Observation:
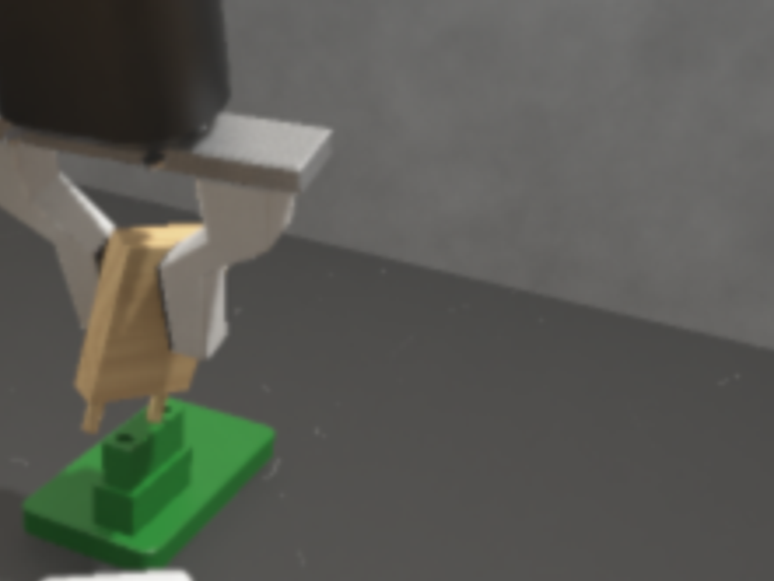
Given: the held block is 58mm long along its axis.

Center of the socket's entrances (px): (144,423)
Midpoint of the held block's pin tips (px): (122,424)
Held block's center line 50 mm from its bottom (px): (167,264)
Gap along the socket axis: 1.6 mm
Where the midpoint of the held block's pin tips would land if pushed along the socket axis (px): (122,429)
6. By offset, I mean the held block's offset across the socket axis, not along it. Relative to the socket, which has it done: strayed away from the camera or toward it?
toward
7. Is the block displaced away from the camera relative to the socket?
No
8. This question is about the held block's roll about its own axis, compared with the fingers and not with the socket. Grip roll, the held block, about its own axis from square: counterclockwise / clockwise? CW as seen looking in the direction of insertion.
Clockwise
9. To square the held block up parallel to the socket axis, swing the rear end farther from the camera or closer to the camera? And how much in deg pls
Farther, 9°
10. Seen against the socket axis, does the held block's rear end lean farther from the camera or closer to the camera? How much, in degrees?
Closer, 9°
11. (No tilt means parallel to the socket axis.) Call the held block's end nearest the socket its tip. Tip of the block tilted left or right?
Left
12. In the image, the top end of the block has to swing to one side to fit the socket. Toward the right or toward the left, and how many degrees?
Toward the left, 12°
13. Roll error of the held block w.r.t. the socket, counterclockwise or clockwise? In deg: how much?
Clockwise, 28°
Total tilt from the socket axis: 15°
